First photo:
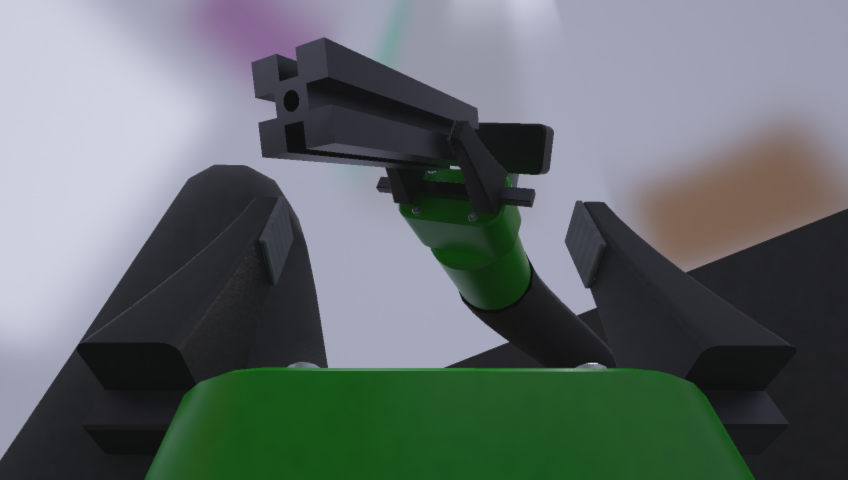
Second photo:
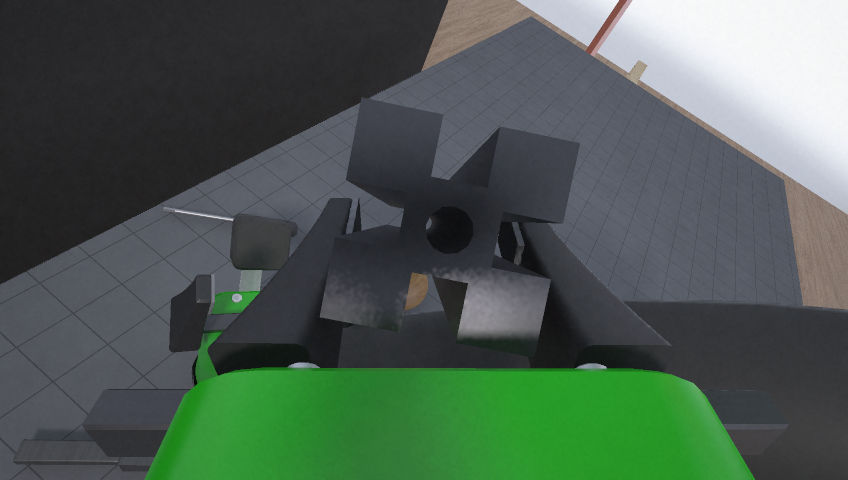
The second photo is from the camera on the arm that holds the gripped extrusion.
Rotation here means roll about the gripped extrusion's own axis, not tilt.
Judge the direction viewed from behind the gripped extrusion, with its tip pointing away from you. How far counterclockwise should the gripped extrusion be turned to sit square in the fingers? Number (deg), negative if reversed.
11

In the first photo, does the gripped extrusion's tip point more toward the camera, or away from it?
toward
